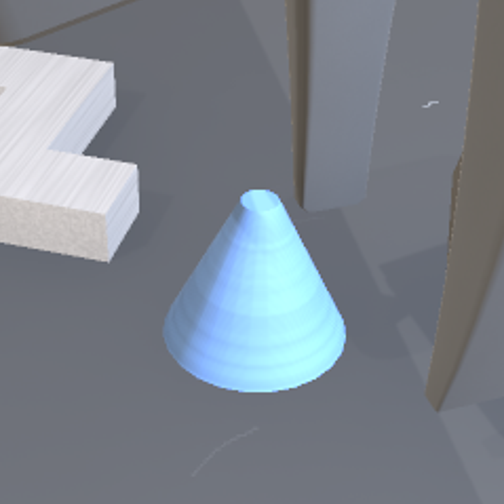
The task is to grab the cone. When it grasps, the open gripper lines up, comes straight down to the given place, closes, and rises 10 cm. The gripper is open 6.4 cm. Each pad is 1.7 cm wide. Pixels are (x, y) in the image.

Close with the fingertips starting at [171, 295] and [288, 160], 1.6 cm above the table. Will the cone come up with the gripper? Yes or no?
No
